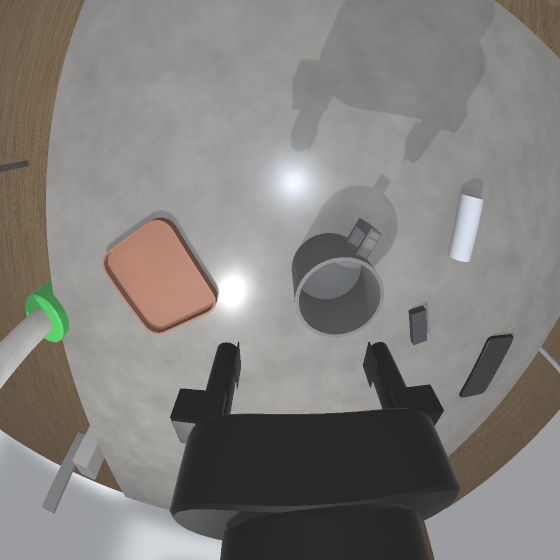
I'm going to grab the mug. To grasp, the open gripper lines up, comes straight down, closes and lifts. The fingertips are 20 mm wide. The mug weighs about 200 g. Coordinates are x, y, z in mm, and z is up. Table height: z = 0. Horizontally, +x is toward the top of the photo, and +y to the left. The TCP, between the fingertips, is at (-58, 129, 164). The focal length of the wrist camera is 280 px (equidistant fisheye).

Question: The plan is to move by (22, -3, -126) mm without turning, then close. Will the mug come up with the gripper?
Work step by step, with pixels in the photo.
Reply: Open fingertips: (258, 250) and (337, 252)
Their height above the table: 38 mm
Way in: a finger hits the mug at (349, 257).
Answer: No.

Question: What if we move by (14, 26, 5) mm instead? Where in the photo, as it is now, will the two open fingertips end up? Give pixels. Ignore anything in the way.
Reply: (192, 340) and (327, 343)

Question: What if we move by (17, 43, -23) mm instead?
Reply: (180, 309) and (297, 312)
